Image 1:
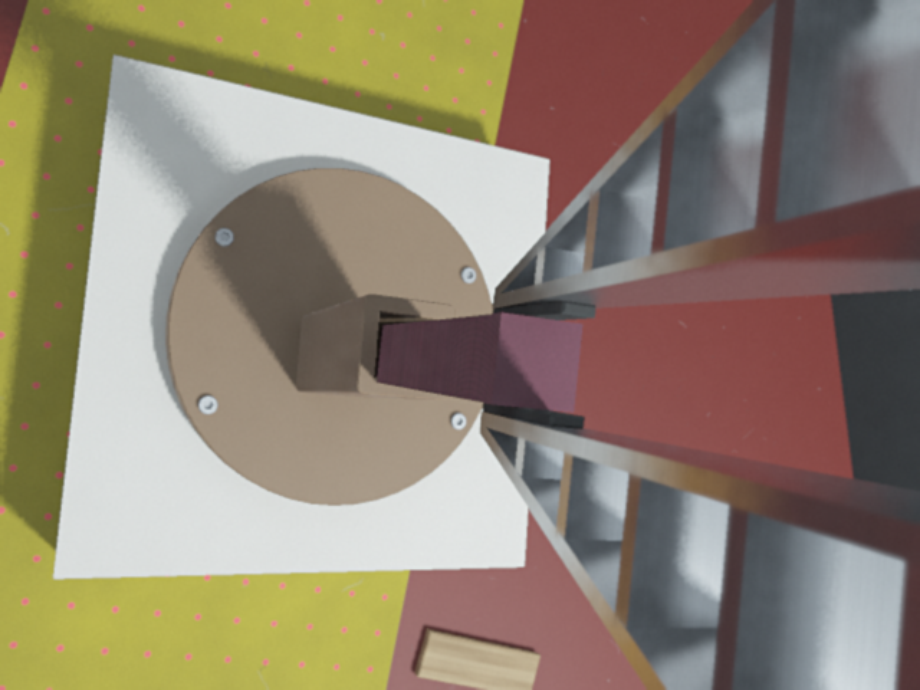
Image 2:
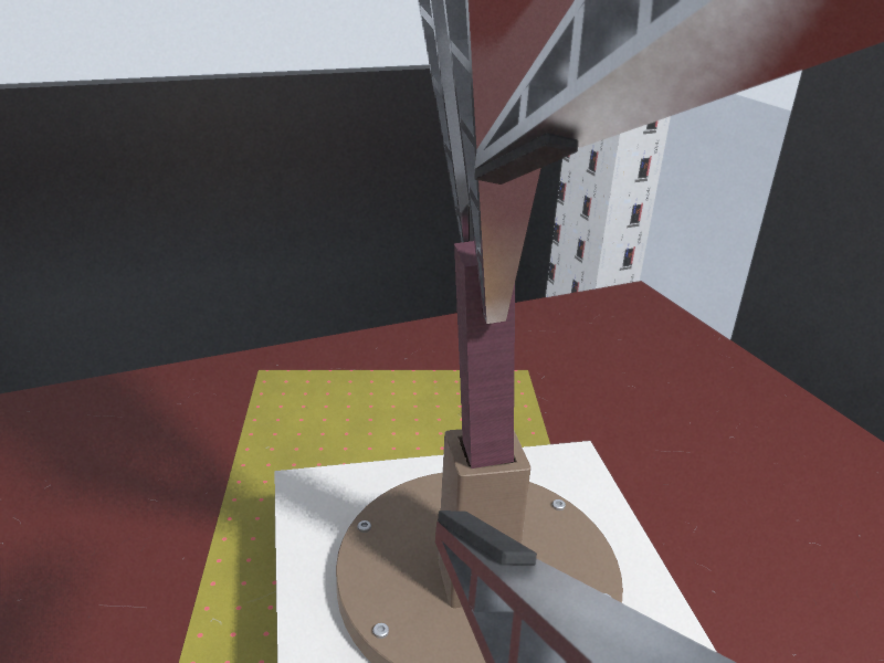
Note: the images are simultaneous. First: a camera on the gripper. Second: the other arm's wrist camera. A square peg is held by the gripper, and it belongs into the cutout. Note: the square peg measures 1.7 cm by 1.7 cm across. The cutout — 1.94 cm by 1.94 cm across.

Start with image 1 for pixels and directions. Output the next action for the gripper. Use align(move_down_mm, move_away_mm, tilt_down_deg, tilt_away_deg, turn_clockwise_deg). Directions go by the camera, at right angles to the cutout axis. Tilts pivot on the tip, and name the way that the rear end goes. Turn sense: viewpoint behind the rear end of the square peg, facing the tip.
align(-2.9, 1.1, -2, 6, -1)
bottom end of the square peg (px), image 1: (407, 357)
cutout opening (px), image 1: (408, 347)
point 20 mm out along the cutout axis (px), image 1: (434, 344)
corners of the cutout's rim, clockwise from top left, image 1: (380, 311), (439, 319), (435, 382), (375, 377)
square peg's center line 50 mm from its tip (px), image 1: (464, 359)
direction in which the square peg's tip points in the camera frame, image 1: [-0.34, 0.00, 0.94]
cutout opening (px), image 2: (486, 448)
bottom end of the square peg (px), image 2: (487, 450)
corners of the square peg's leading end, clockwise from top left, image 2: (462, 440), (502, 433), (513, 461), (471, 468)
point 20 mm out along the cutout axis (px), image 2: (490, 408)
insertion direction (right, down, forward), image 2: [-0.03, 0.87, 0.49]
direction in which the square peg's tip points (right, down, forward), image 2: [0.06, 0.83, 0.55]
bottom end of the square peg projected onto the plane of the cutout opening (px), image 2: (487, 453)
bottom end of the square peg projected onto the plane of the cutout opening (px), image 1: (405, 357)
